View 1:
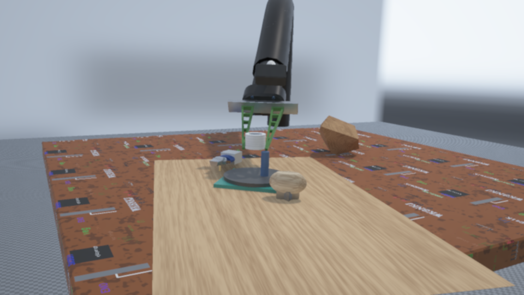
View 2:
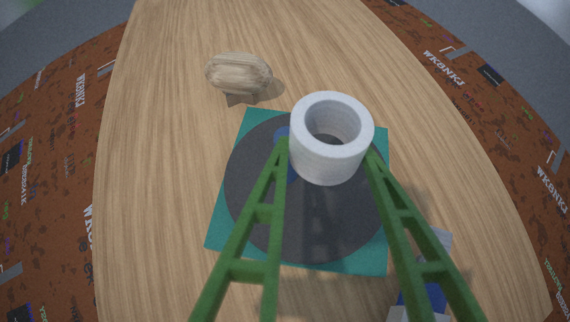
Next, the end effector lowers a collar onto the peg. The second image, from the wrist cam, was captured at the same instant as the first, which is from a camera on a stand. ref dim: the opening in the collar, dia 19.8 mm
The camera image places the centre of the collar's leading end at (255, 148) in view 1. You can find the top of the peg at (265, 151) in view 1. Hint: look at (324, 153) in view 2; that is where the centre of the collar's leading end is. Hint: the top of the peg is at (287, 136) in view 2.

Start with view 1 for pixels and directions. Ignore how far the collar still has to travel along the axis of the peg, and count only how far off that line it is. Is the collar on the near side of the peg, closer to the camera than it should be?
No
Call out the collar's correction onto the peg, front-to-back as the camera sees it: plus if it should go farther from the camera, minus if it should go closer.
-10.4 mm
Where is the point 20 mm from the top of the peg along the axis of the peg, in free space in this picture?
(265, 137)
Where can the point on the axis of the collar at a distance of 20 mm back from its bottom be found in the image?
(255, 134)
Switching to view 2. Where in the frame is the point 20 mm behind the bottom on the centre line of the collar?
(332, 122)
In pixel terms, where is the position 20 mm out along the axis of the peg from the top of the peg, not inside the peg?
(288, 105)
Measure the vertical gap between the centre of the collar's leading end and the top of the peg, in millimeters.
2.6 mm
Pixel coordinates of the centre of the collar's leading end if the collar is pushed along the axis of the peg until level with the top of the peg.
(323, 156)
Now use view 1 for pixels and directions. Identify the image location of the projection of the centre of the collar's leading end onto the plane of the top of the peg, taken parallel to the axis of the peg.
(255, 149)
